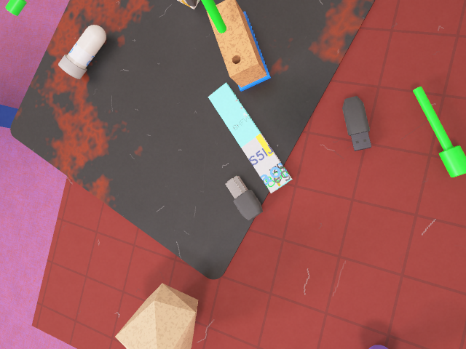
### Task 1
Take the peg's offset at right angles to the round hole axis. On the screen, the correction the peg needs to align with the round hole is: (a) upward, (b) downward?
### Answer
(b) downward
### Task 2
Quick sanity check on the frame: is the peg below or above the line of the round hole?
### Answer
Above
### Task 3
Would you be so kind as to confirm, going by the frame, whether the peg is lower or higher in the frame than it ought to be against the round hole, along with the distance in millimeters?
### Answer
Higher, 3.3 mm
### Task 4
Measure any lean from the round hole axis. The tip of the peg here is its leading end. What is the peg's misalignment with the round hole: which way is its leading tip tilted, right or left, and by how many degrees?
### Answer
Left, 6.3 degrees
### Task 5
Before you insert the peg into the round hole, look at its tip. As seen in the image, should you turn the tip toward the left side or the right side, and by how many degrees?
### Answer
The right side, 6.3 degrees
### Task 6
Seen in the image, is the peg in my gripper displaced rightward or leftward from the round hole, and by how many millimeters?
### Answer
Rightward, 4.7 mm
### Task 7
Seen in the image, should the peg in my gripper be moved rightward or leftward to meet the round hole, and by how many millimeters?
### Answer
Leftward, 4.7 mm
